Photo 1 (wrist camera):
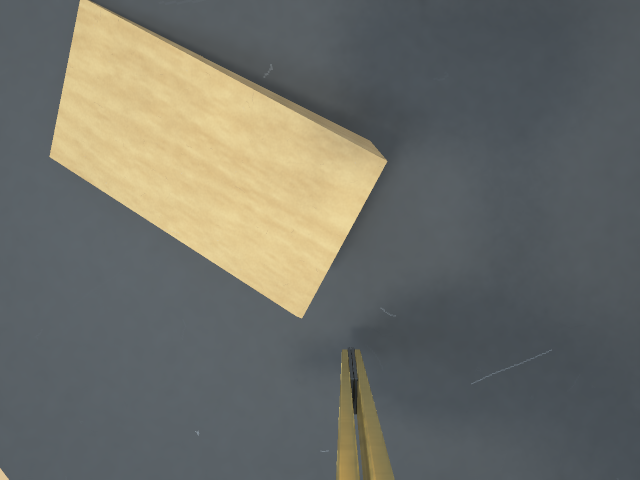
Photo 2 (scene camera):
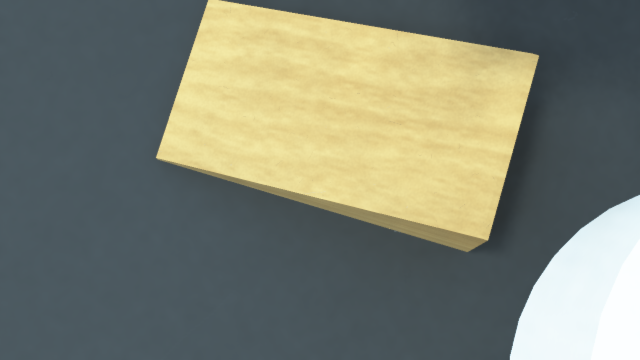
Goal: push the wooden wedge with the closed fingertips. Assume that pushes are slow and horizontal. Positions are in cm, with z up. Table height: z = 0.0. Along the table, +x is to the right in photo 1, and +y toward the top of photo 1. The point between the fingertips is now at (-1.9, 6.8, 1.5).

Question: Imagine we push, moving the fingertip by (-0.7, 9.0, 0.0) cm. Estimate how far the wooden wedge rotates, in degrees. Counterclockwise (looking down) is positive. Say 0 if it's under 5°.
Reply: 22

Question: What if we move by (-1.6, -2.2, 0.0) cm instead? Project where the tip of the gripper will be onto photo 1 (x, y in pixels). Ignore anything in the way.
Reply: (312, 403)

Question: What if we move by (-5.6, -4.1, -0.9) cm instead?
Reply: (229, 419)

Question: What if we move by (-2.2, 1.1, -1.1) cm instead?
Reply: (297, 325)

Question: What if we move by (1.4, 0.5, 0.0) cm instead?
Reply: (384, 355)

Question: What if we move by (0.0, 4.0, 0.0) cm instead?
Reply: (353, 277)

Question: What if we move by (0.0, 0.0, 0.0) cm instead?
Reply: (349, 364)

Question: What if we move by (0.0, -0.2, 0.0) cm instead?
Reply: (350, 367)
